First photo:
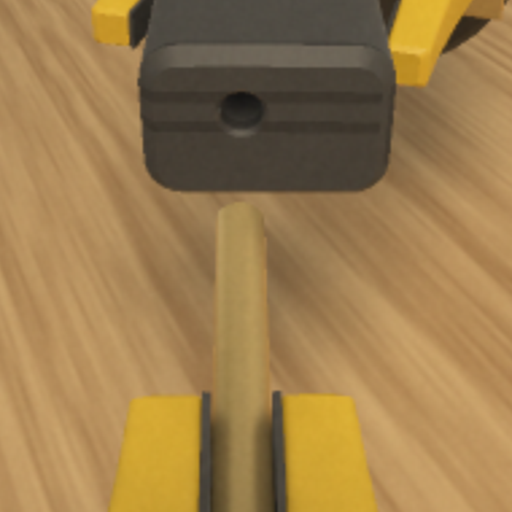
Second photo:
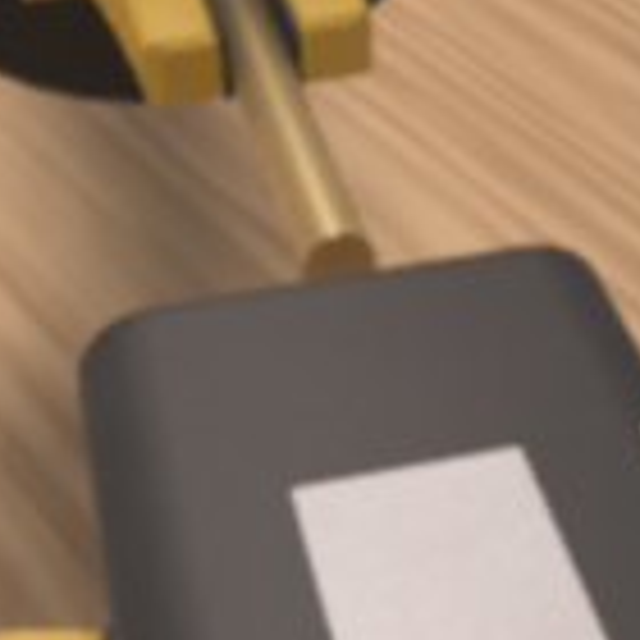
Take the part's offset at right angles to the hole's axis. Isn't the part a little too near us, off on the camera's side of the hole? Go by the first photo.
No
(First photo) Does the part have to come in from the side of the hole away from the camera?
Yes
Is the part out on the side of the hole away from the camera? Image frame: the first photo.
Yes
